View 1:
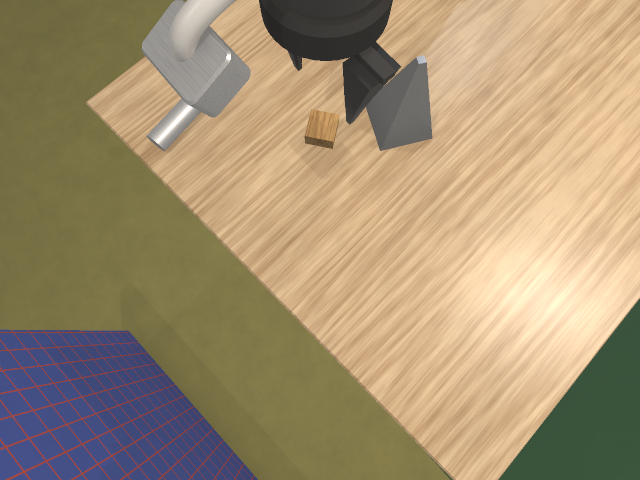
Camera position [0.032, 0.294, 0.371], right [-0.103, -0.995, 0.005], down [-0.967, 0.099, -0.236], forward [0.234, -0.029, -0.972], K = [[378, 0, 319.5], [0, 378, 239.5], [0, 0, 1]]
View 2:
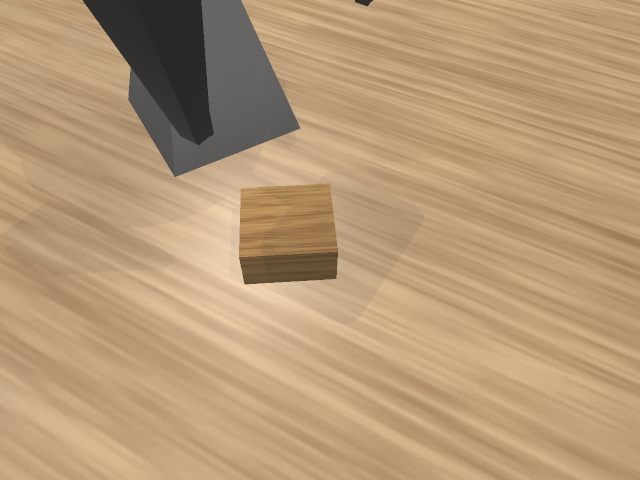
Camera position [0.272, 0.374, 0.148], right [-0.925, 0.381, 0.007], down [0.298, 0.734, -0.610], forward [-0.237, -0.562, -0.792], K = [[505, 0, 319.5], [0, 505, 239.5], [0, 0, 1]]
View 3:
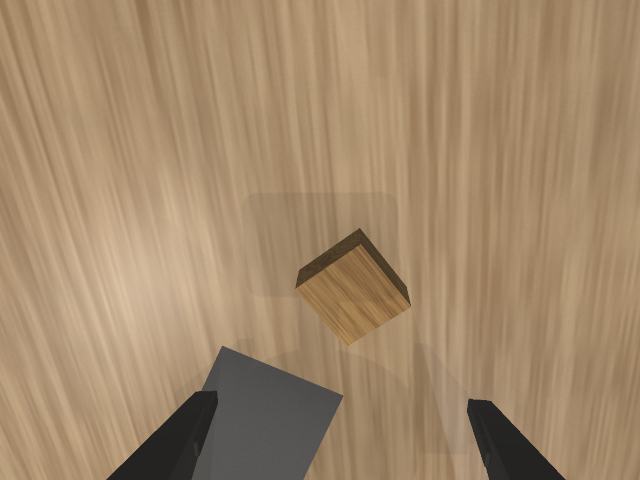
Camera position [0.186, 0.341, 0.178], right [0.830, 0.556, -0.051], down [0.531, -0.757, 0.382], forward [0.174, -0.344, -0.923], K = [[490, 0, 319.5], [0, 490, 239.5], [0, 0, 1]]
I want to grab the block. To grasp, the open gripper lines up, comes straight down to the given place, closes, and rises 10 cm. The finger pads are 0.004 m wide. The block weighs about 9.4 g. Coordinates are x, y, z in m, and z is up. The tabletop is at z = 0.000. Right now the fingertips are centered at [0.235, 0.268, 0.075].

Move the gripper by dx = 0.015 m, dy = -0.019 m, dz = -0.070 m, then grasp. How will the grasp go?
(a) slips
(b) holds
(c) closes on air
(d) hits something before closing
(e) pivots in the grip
a

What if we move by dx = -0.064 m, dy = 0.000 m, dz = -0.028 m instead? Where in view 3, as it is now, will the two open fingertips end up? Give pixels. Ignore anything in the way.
[51, 228] and [271, 232]

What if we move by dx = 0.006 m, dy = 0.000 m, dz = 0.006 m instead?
[232, 424] and [491, 433]

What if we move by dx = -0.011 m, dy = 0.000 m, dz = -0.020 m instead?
[203, 333] and [422, 338]
